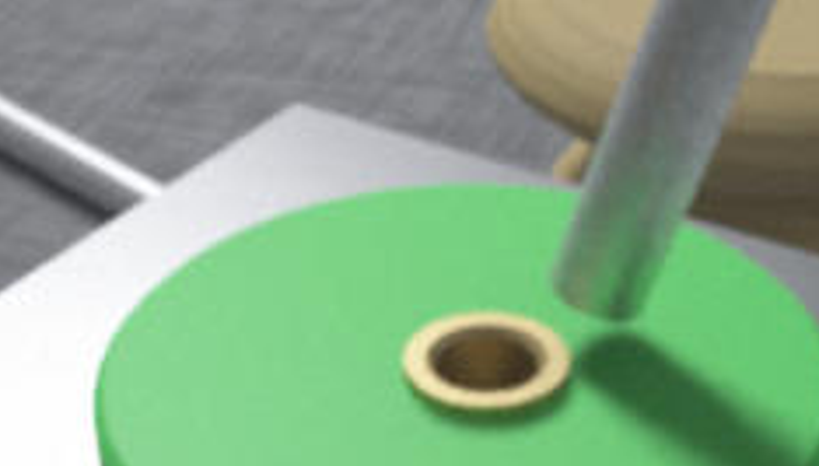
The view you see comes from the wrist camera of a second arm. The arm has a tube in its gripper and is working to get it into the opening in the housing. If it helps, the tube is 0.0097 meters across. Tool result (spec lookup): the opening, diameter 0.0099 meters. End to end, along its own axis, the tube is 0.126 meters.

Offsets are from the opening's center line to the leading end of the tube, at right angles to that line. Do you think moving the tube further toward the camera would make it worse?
No
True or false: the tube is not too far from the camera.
False
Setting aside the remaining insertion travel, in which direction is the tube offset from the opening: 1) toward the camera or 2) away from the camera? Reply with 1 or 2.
2
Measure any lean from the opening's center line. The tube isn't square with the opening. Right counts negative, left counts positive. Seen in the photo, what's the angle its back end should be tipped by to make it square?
18°
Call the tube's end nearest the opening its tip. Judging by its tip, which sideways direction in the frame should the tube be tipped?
Right
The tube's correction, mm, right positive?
-10.1 mm
